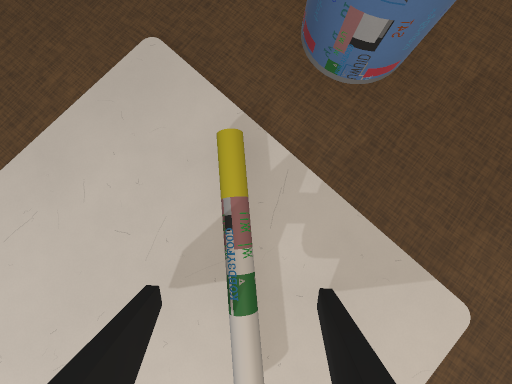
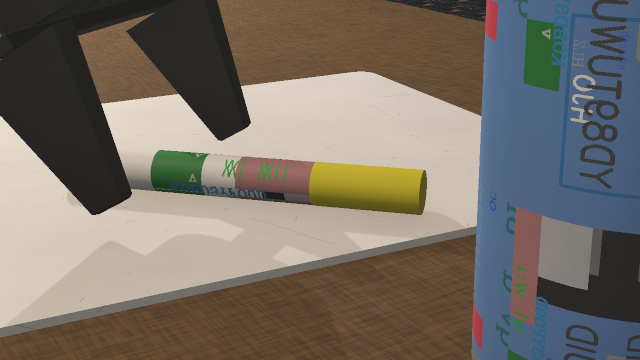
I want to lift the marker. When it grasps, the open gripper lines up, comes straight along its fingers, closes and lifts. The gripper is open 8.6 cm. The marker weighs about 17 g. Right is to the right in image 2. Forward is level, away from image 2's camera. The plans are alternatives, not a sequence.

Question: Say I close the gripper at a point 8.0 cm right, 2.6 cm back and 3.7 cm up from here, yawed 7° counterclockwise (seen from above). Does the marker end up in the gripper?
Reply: No.

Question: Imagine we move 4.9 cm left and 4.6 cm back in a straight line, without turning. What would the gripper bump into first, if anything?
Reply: The marker

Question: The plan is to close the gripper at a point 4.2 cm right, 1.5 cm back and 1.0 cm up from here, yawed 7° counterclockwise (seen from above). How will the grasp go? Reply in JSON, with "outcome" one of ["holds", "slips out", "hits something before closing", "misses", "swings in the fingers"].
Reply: {"outcome": "misses"}

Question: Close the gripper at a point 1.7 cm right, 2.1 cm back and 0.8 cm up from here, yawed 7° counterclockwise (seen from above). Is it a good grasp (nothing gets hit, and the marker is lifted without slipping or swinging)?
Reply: No

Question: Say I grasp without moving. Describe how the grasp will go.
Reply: It's held firmly, and lifts cleanly.

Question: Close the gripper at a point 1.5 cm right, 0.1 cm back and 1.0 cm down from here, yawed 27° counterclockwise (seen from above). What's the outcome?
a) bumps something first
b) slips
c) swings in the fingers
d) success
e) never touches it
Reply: a

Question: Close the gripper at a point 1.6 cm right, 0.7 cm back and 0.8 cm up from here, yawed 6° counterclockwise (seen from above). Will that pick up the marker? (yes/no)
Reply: no

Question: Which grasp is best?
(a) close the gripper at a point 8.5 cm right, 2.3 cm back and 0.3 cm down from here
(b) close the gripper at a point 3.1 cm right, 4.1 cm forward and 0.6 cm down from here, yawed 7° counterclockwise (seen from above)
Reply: (a)

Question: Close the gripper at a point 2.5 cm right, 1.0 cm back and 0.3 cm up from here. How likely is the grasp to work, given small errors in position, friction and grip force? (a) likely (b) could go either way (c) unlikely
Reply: b
